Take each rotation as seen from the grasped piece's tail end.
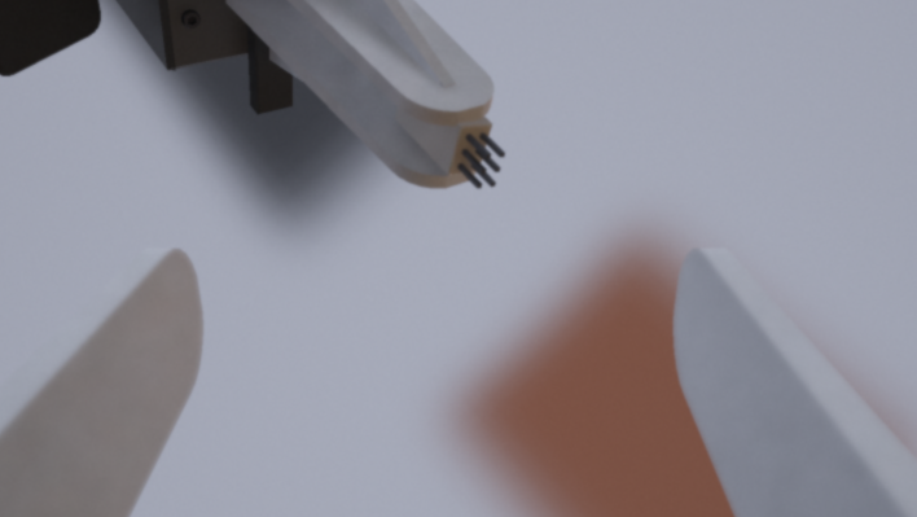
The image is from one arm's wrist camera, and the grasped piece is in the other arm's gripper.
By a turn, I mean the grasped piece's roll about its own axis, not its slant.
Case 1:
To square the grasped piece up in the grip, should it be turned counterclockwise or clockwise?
Clockwise
